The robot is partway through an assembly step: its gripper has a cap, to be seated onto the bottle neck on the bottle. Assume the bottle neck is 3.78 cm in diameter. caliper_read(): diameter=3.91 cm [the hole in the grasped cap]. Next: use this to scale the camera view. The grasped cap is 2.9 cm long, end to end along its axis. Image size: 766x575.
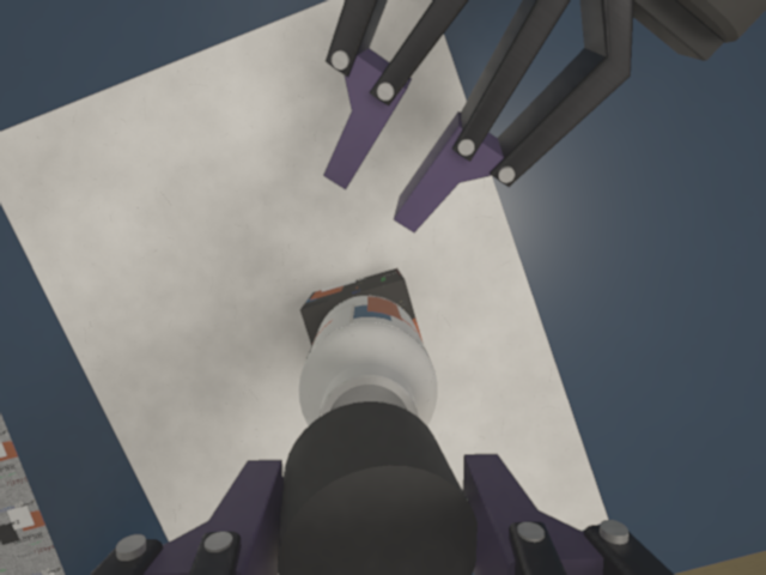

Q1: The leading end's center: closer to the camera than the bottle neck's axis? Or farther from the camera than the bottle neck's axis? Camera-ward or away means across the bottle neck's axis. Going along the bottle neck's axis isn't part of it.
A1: closer

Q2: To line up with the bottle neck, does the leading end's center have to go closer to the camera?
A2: no

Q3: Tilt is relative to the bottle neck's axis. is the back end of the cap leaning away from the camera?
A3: yes

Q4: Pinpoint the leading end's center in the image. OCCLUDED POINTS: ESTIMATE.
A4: (364, 474)

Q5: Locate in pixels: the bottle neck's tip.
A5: (368, 423)

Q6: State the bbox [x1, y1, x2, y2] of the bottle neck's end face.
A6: [320, 377, 416, 468]

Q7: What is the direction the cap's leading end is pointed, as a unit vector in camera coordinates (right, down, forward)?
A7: [-0.16, -0.21, 0.96]

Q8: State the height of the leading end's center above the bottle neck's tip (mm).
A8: 46

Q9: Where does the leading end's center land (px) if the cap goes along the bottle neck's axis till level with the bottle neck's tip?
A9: (364, 407)

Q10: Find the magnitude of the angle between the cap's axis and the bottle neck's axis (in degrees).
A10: 9
